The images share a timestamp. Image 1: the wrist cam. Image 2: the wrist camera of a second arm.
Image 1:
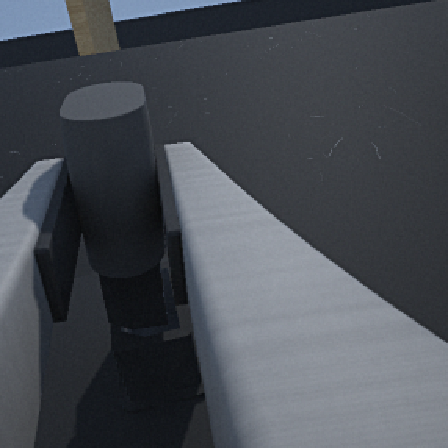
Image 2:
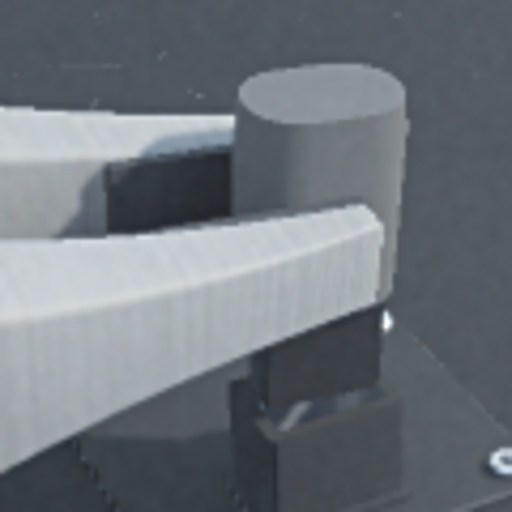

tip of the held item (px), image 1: [137, 298]
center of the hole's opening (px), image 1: [146, 301]
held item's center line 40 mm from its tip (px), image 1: [111, 143]
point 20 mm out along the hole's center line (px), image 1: [129, 237]
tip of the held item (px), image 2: [307, 375]
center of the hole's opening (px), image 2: [315, 391]
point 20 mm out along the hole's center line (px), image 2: [310, 283]
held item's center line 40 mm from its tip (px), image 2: [319, 152]
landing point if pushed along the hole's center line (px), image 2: [308, 385]
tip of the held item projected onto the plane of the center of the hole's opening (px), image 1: [138, 304]

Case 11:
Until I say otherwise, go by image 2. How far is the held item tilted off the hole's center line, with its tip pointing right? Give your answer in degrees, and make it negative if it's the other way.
-5

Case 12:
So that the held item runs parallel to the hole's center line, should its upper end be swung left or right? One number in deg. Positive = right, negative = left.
-5

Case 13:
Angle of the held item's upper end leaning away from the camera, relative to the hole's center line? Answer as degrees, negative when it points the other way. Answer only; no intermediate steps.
-3

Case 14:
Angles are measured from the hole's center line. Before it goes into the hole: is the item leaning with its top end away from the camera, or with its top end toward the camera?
toward

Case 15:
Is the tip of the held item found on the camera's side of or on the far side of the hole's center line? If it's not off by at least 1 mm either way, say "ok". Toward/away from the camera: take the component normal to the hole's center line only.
far side

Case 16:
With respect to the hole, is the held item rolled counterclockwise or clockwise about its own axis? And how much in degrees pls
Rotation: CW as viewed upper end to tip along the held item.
clockwise, 3 degrees

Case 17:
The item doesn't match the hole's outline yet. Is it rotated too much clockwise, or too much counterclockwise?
It's rotated too much clockwise.
